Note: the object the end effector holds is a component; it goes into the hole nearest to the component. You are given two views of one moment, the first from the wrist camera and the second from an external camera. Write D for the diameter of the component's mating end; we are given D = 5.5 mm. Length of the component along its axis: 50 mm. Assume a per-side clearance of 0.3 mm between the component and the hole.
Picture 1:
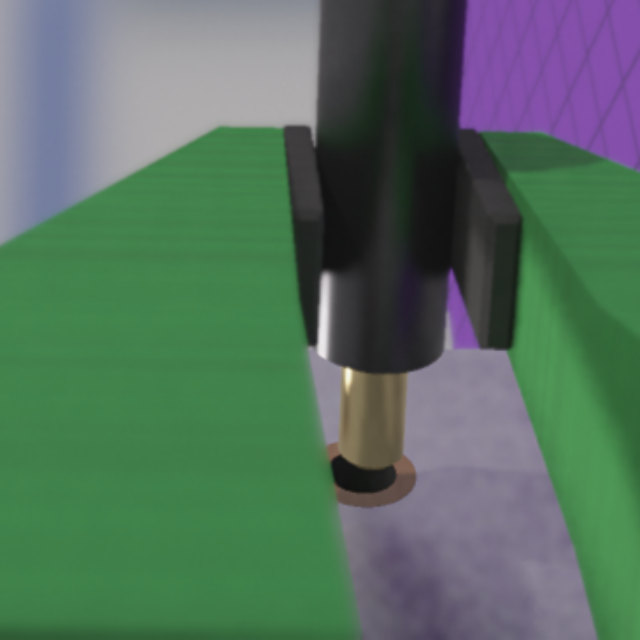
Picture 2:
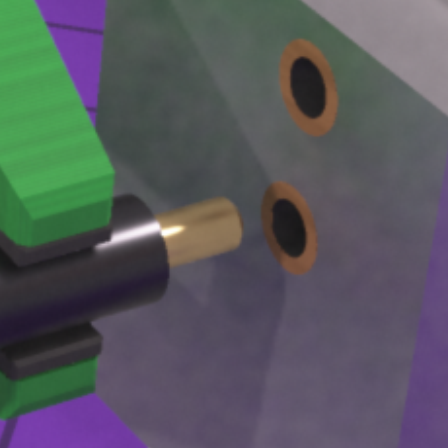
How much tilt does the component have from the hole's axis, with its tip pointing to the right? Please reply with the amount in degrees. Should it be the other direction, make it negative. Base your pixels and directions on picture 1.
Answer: -1

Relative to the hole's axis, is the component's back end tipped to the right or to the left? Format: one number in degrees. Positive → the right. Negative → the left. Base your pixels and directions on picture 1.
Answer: 1

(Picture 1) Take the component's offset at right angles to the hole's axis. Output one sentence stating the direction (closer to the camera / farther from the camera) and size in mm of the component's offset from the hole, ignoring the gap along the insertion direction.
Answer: The component is 4 mm closer to the camera.

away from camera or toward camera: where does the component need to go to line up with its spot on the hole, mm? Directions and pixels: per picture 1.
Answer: away from camera, 4 mm
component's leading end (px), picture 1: x=370, y=455
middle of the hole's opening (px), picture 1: x=361, y=472
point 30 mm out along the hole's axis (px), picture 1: x=371, y=148
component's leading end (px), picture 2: x=232, y=221
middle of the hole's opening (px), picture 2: x=289, y=228
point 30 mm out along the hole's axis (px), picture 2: x=29, y=303
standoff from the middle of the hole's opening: 4 mm
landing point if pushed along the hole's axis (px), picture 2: x=267, y=211
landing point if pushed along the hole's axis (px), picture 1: x=368, y=499

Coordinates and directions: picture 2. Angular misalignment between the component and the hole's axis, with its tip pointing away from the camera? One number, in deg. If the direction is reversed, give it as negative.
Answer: -1

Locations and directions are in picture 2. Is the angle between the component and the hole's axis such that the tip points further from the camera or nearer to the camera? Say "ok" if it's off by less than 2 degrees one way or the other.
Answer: ok
